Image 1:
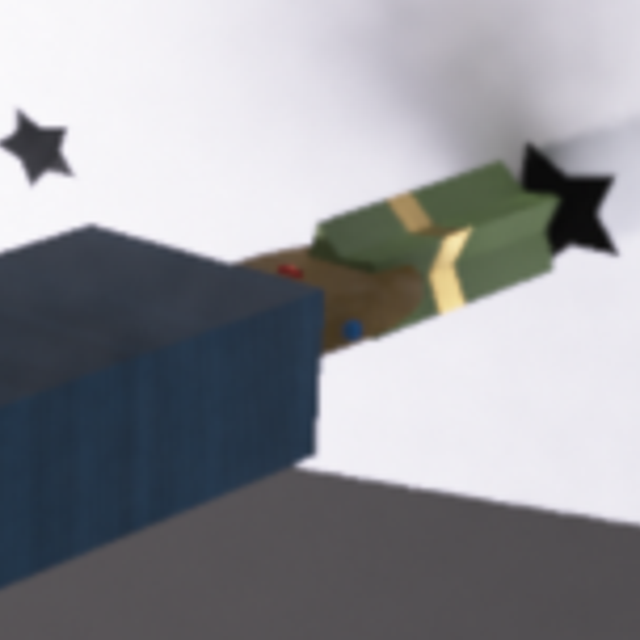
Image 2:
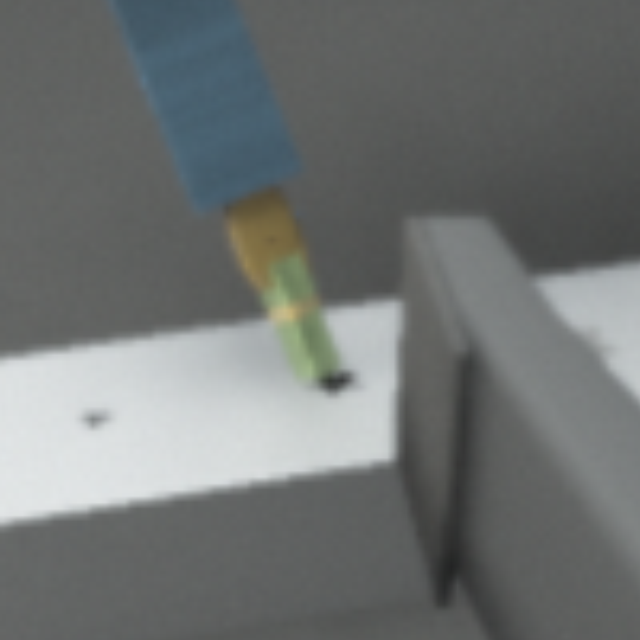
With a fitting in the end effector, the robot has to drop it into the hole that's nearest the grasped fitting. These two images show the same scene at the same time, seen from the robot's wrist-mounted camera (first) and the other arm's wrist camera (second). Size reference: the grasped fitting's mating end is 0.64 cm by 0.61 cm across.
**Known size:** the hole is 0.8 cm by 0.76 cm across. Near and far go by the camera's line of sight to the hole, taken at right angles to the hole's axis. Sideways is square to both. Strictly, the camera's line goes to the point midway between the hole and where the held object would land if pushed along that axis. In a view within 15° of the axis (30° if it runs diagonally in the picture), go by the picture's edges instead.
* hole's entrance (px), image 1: (555, 209)
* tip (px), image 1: (515, 222)
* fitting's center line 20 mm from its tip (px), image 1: (268, 312)
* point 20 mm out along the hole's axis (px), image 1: (411, 427)
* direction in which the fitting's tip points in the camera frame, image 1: [0.70, -0.25, 0.66]
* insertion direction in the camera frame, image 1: [0.48, -0.56, 0.68]
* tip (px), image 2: (322, 372)
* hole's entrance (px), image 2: (335, 382)
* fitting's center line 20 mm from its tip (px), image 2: (262, 226)
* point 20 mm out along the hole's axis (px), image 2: (325, 235)
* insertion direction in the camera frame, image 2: [0.10, 0.95, 0.30]
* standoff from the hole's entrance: 1.6 mm
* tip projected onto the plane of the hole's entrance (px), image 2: (322, 384)
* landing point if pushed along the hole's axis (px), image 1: (526, 206)

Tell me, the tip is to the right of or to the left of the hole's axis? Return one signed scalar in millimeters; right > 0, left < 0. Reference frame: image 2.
-1.5

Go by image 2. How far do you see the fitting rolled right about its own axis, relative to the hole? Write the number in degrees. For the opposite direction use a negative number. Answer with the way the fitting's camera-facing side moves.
0

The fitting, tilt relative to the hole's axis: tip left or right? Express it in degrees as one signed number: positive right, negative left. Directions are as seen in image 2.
18

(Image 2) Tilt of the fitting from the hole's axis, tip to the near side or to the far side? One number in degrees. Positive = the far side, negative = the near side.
-13

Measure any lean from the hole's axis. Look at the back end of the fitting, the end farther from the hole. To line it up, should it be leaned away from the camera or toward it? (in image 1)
Away
